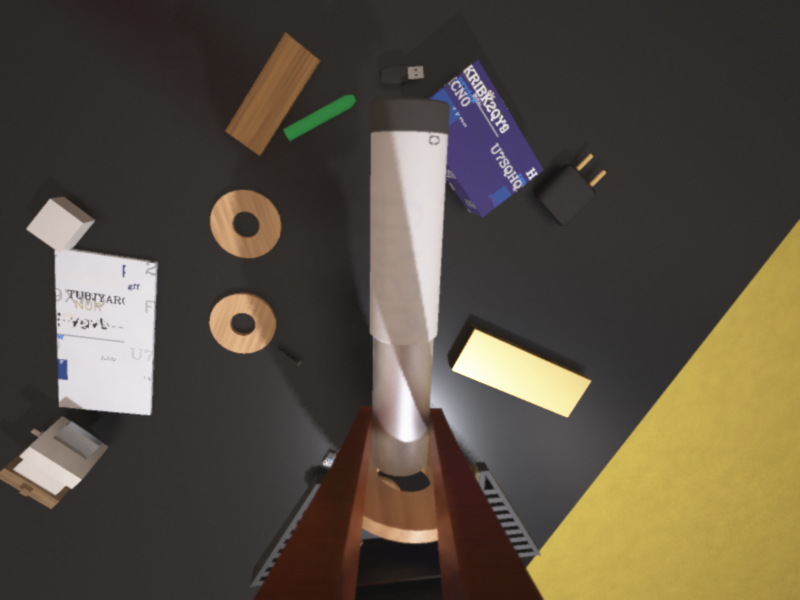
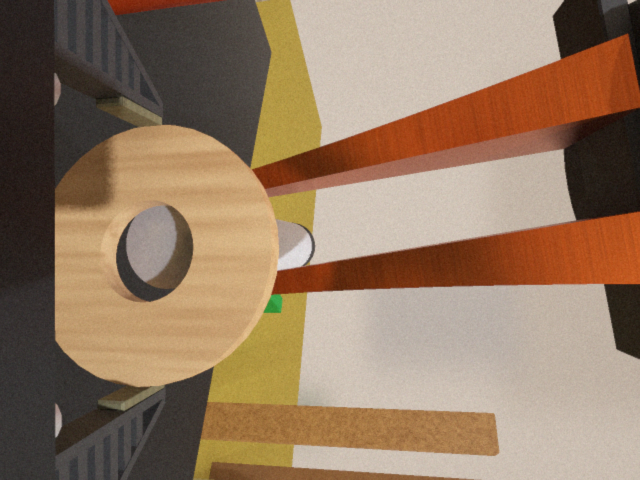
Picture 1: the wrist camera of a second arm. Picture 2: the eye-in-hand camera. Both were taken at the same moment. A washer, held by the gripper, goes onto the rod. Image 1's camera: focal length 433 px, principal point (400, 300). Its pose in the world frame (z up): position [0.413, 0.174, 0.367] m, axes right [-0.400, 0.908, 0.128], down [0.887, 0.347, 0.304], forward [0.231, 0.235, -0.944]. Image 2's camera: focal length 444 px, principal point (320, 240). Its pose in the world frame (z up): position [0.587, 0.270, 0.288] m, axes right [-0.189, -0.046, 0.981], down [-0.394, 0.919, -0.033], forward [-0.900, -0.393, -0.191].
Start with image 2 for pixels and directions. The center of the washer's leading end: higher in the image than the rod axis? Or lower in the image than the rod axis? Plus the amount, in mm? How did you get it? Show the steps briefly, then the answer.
Leading end at (159, 253), rod at (166, 244)
Gap along the axis ≈ 5.2 mm
Pushed straight on, it lands at (171, 252)
Its miss has a component of 8.6 px down in the image
Scale that way ≈ 4.36 px/mm
Offset = 8.6 / 4.36 = 2.0 mm
Answer: lower, 2.0 mm
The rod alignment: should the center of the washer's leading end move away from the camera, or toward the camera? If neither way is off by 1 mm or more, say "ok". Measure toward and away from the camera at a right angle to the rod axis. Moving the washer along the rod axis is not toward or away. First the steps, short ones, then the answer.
Image 2: leading end at (159, 253), rod at (166, 244)
Image 1: leading end at (405, 471), rod at (399, 457)
Let g be the gap along the axis, d the offset away from image 2's camera, and s the offset downward in image 2
s ≈ 2.0 mm
In image 2 it looks 1.4 mm out along the axis: 0.49 g + 0.87 d - 0.02 s = 1.4
In image 1 it looks 4.8 mm out along the axis: 0.8 g - 0.59 d - 0.1 s = 4.8
Solving: g = 5.3 mm, d = -1.3 mm
Answer: away
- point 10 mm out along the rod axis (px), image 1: (399, 479)
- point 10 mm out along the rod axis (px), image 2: (141, 243)
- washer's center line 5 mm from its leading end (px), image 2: (146, 250)
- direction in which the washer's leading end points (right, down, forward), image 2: [0.20, 0.14, 0.97]
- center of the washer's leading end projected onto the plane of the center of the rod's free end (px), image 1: (405, 459)
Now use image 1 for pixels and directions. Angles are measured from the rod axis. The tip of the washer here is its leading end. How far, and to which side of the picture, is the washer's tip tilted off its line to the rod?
7° to the right
